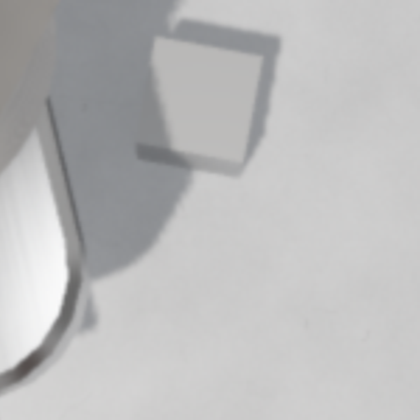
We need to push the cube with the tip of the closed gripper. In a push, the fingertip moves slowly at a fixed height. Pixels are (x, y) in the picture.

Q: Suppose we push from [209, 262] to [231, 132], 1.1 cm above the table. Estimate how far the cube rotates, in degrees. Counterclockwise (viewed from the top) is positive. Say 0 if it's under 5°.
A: 25
